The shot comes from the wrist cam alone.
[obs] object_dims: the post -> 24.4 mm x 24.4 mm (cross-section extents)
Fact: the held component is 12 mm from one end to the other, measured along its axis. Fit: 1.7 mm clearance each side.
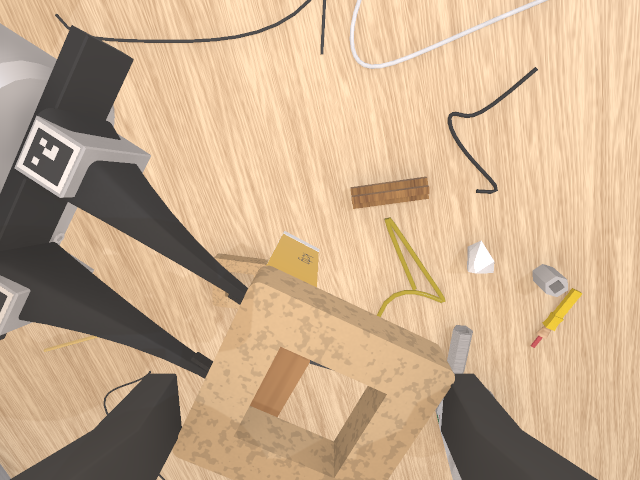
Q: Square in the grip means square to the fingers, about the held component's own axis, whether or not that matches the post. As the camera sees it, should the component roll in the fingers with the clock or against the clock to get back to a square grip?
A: against the clock

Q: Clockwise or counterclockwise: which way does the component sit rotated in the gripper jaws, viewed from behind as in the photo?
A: Clockwise

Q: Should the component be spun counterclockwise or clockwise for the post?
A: Clockwise

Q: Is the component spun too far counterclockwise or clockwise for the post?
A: Counterclockwise

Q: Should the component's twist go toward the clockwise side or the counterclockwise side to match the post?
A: clockwise

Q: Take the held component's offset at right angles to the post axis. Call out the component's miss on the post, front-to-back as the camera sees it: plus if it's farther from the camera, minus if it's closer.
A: -7.4 mm

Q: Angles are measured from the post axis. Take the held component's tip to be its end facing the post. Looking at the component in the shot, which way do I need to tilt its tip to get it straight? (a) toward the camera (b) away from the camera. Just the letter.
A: b

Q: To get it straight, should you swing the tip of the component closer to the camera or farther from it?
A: farther

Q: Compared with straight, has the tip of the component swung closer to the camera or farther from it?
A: closer

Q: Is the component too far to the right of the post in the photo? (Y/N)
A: Y

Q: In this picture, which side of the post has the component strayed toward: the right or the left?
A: It has strayed toward the right.
